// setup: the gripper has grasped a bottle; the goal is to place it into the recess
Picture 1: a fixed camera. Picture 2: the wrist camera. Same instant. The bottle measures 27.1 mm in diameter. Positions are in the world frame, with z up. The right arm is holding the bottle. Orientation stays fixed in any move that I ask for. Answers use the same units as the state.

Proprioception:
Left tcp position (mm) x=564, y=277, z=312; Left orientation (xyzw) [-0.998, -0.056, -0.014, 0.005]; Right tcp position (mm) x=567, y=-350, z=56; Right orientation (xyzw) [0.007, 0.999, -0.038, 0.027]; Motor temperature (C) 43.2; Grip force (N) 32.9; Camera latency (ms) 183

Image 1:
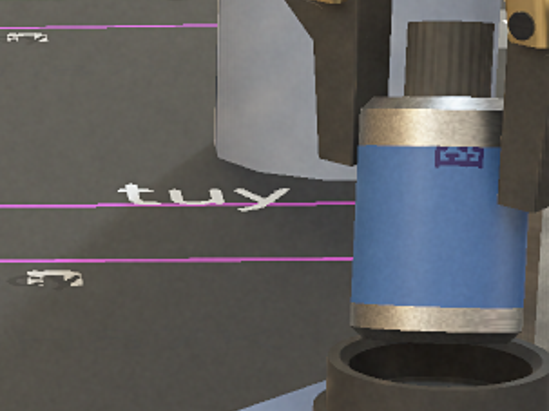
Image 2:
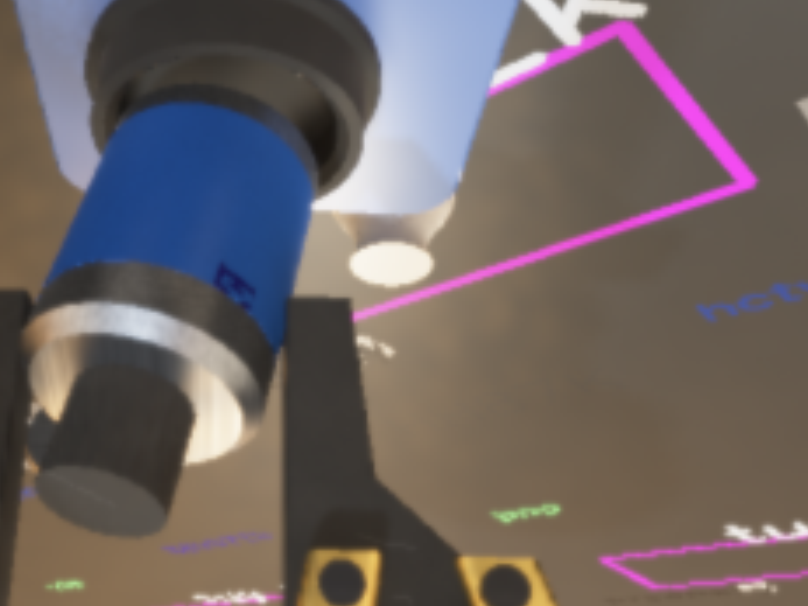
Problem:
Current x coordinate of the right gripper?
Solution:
567

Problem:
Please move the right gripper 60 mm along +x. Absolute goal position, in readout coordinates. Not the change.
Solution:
x=627, y=-350, z=56

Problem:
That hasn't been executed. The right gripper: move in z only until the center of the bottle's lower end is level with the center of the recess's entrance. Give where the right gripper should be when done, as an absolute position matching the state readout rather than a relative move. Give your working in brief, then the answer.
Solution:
Now at x=567, y=-350, z=56
Move by x=0, y=0, z=-3
x: 567 + 0 = 567
y: -350 + 0 = -350
z: 56 - 3 = 53
Answer: x=567, y=-350, z=53
